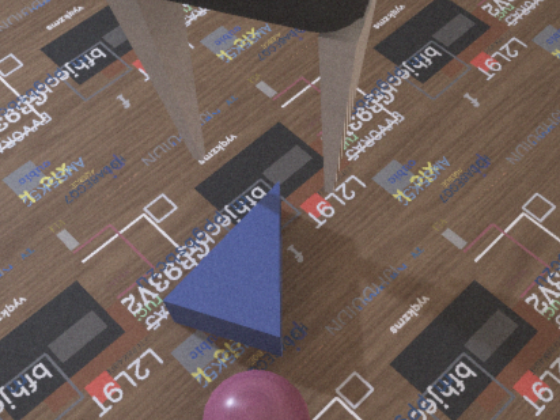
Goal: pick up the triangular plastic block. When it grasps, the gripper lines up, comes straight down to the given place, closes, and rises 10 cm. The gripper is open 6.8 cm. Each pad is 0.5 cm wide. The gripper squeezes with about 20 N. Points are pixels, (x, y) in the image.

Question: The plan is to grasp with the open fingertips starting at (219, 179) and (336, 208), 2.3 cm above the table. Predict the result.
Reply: It's held firmly, and lifts cleanly.
